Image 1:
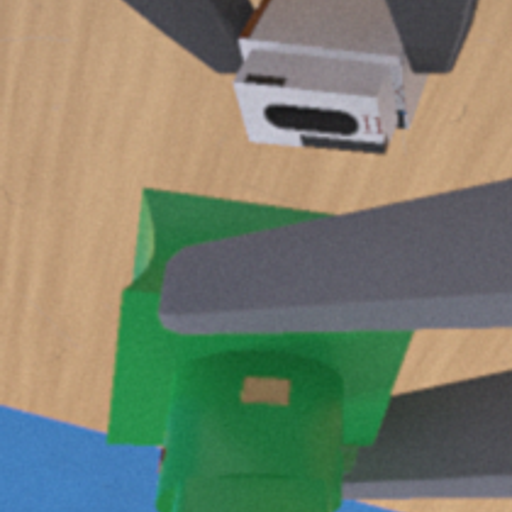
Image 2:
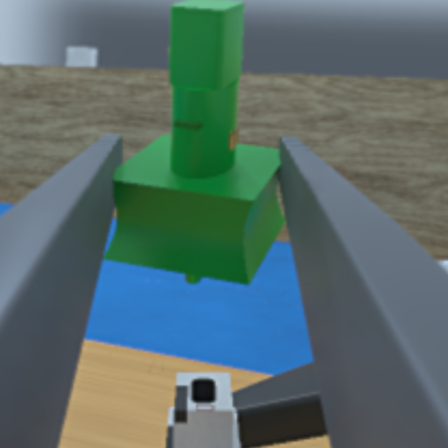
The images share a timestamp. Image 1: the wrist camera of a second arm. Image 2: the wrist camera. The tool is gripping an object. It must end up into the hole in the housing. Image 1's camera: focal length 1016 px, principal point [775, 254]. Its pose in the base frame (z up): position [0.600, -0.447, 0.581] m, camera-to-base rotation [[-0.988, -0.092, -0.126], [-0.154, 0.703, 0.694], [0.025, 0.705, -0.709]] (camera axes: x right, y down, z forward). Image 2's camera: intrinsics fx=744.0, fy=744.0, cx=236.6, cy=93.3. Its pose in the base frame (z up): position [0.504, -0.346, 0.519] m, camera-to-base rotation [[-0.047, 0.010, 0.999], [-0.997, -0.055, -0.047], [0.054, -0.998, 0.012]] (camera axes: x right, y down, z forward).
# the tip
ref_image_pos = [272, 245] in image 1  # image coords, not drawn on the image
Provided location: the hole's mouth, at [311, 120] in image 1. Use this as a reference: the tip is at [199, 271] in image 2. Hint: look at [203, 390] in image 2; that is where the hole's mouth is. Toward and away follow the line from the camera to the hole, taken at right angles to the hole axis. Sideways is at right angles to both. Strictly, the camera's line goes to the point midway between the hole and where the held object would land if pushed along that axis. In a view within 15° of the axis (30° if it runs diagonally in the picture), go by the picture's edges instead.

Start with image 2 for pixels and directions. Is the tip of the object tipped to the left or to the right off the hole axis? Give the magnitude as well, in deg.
0.9° left
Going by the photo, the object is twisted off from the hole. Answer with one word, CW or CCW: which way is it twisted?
CW
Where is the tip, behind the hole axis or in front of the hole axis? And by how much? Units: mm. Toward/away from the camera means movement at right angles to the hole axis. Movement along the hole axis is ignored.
1.5 mm in front
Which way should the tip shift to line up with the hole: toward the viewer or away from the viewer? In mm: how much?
1.5 mm away
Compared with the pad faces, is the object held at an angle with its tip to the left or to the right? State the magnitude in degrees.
0.8° left
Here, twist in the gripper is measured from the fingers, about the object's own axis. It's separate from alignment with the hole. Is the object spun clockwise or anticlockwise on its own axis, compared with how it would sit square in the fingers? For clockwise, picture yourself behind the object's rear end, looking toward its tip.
clockwise
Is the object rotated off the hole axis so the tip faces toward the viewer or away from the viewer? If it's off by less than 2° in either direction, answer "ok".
away
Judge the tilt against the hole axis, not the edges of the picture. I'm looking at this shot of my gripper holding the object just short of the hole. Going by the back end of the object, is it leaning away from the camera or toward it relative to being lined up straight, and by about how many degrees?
Toward the camera, 14.3°
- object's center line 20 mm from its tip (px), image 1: [262, 369]
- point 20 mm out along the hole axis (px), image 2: [205, 287]
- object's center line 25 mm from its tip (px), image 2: [203, 147]
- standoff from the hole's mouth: 23.4 mm
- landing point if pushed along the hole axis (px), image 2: [197, 393]
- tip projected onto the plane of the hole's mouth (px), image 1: [324, 127]
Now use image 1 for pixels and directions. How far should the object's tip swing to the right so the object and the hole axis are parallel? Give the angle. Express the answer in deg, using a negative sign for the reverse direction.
+12.5
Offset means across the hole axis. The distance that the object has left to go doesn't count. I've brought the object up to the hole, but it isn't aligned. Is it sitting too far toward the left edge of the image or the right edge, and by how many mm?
The right edge, 1.9 mm
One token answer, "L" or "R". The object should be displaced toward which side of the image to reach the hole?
L
